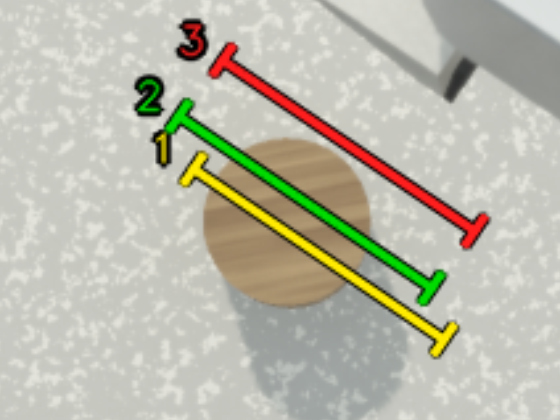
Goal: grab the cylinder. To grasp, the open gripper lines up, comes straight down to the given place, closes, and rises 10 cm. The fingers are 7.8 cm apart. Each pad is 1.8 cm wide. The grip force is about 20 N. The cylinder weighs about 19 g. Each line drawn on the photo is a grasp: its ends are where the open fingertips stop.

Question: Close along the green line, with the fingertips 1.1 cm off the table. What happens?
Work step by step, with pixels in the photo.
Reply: Open fingertips: [179, 116] and [431, 288]
Way in: clear.
The fingers overlap it by 1.2 cm from their tips.
Width at the pads: 4.0 cm
Once gripped, the pads press on it head-on.
Weight: about 19 g
Center of mass: [288, 225], 0.8 cm horizontally from the middle of where it's gripped
The pads can hold that.
Answer: It's held firmly, and lifts cleanly.
